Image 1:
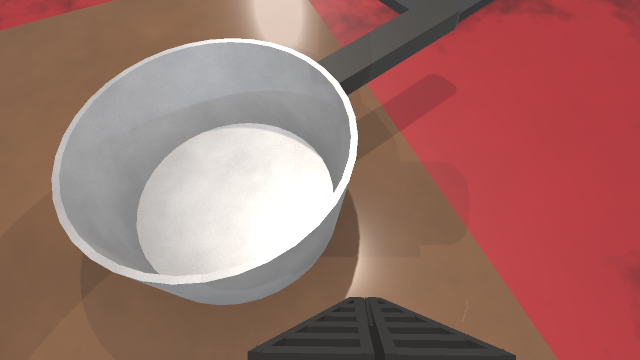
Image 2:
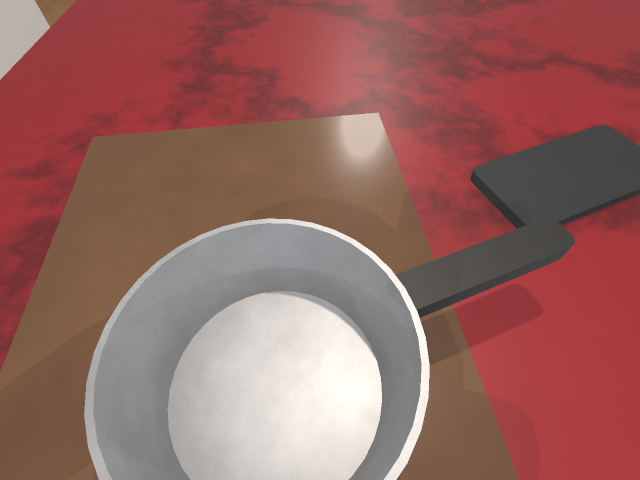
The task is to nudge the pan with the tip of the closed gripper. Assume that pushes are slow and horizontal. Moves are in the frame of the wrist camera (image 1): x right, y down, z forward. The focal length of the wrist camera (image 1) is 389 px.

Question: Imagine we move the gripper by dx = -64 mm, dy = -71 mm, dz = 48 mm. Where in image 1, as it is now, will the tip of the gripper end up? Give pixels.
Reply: (232, 150)

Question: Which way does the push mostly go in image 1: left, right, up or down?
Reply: up

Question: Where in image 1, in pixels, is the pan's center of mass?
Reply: (236, 175)

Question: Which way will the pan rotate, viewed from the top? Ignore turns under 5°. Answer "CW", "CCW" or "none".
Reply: none
